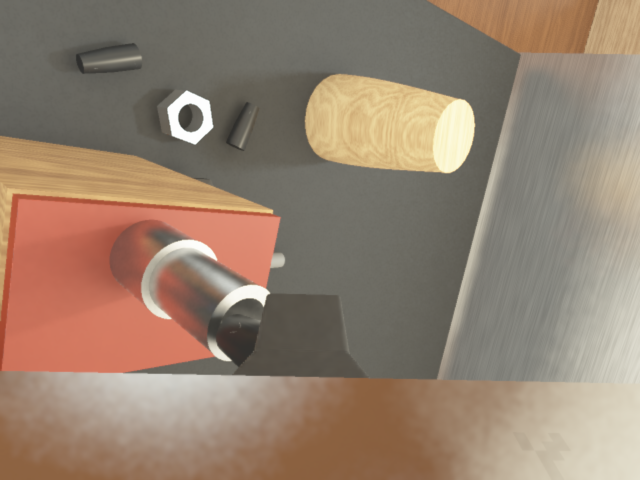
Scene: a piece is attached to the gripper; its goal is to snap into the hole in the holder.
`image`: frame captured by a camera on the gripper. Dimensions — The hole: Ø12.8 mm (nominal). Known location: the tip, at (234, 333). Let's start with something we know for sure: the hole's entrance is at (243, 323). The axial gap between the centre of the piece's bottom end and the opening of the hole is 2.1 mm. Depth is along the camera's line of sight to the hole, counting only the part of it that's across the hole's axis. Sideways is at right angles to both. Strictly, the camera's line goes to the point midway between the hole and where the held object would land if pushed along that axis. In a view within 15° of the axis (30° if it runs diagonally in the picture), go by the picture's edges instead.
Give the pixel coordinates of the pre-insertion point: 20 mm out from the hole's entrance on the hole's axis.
(298, 362)
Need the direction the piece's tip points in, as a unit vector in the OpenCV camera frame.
[-0.67, -0.18, 0.72]
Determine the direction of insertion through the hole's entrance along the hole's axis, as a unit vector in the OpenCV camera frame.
[-0.68, -0.28, 0.68]
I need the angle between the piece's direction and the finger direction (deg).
42
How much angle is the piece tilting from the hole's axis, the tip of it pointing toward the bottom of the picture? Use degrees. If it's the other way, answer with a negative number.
4
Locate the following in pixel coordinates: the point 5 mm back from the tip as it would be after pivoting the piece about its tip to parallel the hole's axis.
(246, 343)
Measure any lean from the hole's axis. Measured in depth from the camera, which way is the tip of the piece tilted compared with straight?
Away from the camera
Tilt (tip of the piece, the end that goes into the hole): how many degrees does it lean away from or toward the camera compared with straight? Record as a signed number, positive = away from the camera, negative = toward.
5°
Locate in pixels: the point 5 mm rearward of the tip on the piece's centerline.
(246, 341)
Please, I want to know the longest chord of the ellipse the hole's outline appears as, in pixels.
56
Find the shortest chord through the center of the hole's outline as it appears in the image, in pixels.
39
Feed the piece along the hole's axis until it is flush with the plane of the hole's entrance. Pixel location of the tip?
(228, 330)
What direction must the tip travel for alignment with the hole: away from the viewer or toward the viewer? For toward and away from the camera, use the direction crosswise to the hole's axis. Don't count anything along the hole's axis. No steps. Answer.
Away
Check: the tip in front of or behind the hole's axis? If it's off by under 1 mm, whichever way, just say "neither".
In front
